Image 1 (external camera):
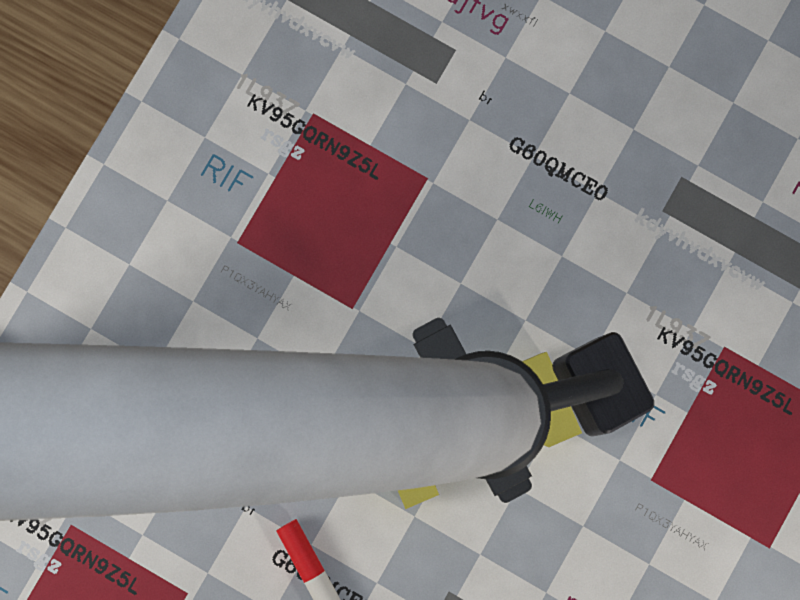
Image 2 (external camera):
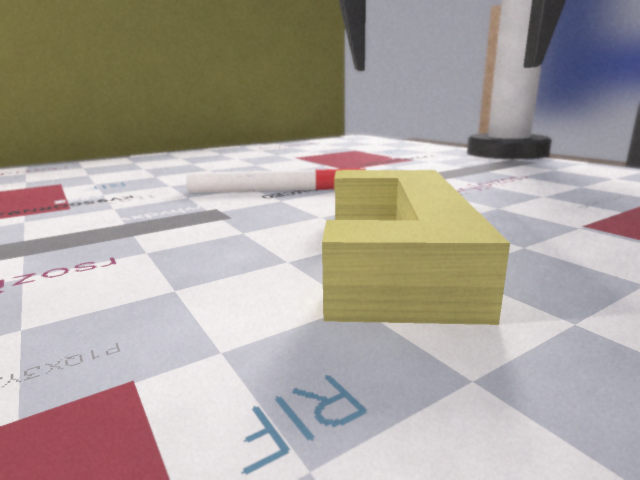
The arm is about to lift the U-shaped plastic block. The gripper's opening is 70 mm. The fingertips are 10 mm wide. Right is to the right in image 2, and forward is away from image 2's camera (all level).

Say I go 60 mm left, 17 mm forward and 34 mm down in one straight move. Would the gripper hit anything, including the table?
No
